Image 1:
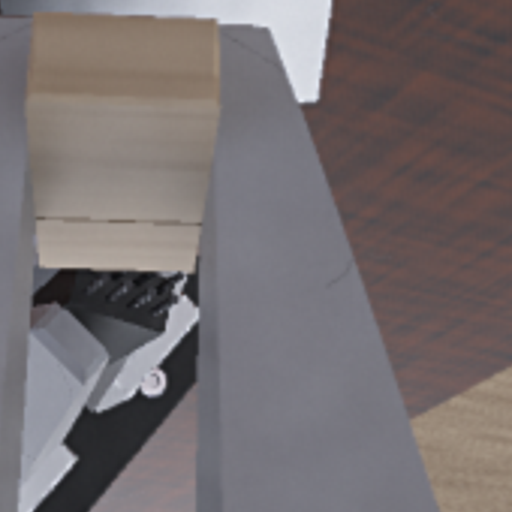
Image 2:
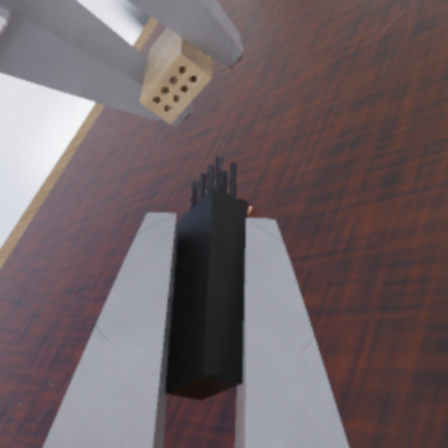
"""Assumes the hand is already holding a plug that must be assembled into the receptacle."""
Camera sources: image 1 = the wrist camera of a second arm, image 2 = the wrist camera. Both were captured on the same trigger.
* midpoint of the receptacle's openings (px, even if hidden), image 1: (118, 229)
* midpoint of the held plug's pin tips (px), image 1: (143, 276)
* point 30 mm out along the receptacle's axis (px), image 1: (112, 364)
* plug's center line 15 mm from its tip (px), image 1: (101, 306)
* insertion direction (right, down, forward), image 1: [0.03, -0.56, -0.83]
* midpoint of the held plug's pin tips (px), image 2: (213, 173)
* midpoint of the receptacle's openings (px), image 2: (175, 90)
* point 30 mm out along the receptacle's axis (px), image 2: (165, 186)
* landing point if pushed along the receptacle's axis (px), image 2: (213, 102)
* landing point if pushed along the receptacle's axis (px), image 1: (152, 157)
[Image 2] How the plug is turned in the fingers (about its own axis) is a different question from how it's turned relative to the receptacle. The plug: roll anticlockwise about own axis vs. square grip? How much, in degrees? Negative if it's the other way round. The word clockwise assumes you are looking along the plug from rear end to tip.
-28
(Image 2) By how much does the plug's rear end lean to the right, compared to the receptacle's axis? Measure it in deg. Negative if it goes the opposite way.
-1
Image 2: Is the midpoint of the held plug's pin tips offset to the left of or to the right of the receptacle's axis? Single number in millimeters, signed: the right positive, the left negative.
+7
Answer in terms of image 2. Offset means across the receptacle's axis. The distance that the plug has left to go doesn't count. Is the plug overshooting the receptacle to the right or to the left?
right
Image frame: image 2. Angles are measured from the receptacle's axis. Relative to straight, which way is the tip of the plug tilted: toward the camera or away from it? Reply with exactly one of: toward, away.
toward
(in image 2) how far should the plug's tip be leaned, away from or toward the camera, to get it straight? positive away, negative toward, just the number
+20°
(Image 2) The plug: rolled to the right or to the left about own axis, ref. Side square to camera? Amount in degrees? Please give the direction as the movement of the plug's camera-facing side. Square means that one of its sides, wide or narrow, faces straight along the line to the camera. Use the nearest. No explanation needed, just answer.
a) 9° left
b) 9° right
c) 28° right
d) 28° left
c
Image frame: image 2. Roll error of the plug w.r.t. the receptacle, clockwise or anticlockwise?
anticlockwise
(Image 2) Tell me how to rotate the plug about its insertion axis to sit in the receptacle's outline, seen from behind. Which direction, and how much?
Clockwise, 10 degrees
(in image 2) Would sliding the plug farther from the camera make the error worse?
Yes
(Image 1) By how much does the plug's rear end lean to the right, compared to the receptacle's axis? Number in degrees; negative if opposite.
-17
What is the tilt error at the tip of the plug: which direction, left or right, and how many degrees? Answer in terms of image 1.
Right, 17°
